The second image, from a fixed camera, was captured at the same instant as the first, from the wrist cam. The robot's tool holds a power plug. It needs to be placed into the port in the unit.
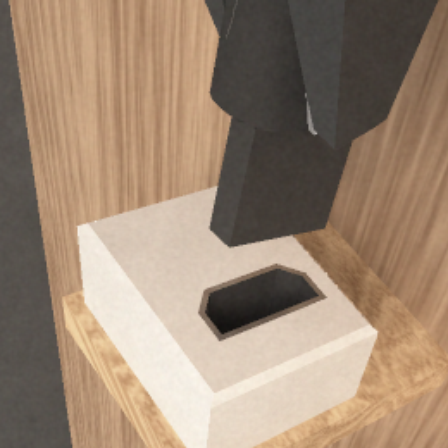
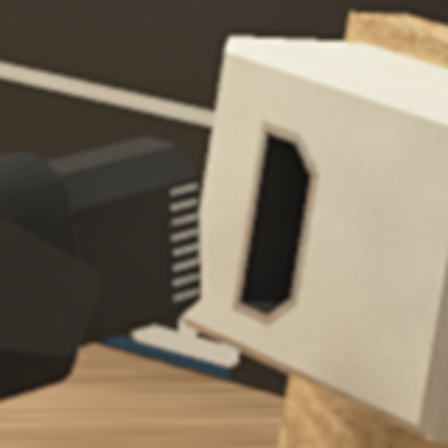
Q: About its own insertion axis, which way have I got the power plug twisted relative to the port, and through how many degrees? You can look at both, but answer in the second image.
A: Counterclockwise, through 2.8 degrees.
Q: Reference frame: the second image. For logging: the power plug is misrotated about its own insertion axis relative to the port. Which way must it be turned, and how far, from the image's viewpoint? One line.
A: clockwise 2.8 degrees
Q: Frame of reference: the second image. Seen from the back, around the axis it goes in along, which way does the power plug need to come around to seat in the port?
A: Clockwise
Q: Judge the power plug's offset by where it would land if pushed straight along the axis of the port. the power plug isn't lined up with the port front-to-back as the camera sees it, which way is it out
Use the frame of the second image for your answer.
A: forward, toward the camera
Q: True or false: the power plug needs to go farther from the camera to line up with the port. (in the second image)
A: True
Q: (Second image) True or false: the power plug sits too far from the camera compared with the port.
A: False
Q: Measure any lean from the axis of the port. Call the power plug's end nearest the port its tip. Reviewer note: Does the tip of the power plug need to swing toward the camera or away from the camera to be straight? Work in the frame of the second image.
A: The tip needs to swing 3.5° toward the camera.
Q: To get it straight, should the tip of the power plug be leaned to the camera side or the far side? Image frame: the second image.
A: Lean it 3.5° to the camera side.
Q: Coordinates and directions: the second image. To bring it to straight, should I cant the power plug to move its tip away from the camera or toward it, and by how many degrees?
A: Tip toward the camera, 3.5°
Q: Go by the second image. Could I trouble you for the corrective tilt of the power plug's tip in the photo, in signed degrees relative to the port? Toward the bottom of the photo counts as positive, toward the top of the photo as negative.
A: +12.4°
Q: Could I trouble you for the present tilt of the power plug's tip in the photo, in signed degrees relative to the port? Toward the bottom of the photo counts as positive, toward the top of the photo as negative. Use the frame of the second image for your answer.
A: -12.4°
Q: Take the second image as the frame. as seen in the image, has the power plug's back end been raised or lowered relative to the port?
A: it's been lowered.
